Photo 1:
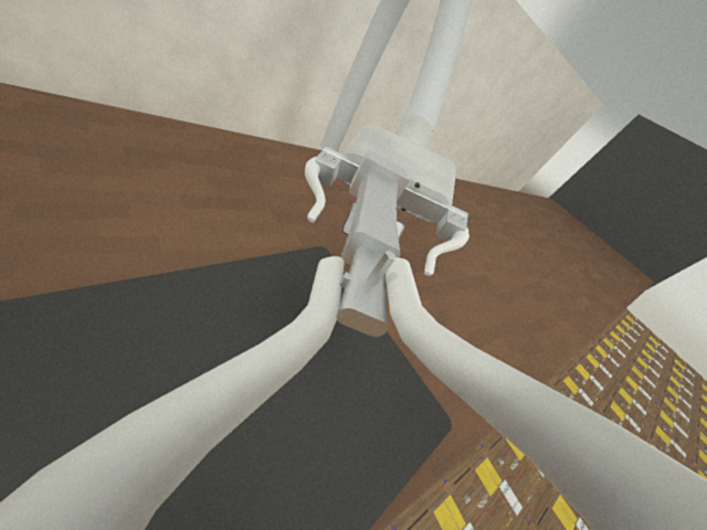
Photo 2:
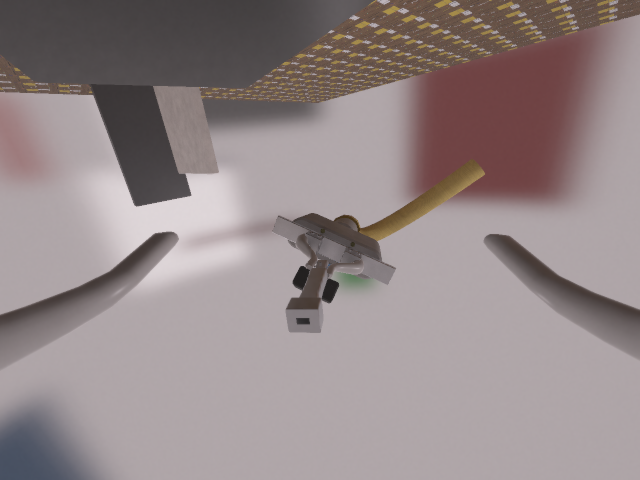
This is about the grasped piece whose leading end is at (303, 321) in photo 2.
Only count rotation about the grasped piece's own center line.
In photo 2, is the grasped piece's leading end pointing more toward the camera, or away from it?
toward
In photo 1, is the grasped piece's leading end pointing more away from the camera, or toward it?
away
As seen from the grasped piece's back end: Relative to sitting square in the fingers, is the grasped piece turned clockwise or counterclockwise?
clockwise
